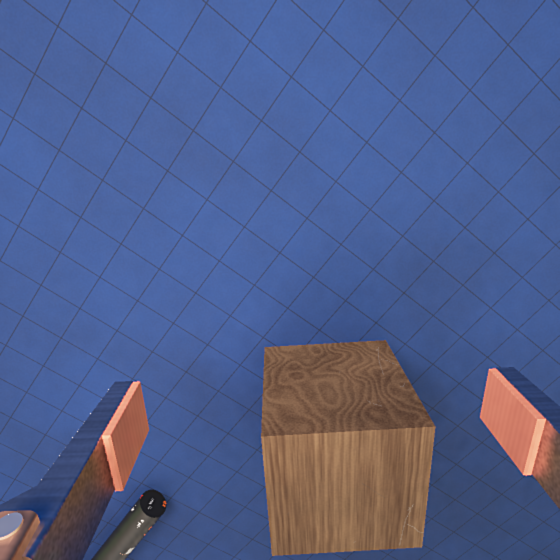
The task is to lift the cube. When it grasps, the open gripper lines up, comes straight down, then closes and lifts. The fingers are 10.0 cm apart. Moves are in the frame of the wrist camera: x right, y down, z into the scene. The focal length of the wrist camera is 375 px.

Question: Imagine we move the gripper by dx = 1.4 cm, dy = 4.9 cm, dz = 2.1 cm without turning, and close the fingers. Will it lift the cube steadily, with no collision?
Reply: No
